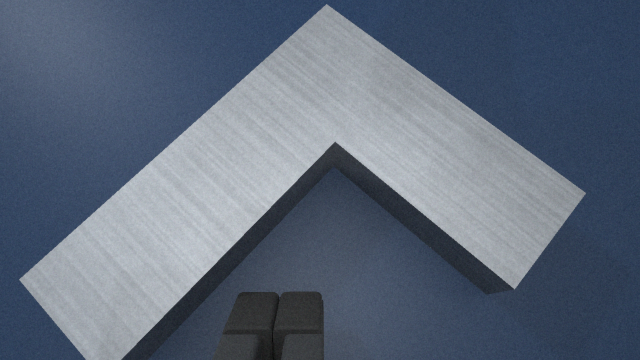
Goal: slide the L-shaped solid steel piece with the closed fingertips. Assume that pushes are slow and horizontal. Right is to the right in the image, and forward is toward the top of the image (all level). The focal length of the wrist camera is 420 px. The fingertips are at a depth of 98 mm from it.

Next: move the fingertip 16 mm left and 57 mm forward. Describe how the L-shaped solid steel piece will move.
It slides, and turns clockwise by about 45° (seen from above).

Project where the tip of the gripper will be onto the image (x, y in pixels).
(229, 107)

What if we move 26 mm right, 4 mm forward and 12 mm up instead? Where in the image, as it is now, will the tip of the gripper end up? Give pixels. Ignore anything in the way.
(398, 302)

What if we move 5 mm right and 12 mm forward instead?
(301, 272)

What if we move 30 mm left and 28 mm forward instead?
(165, 208)
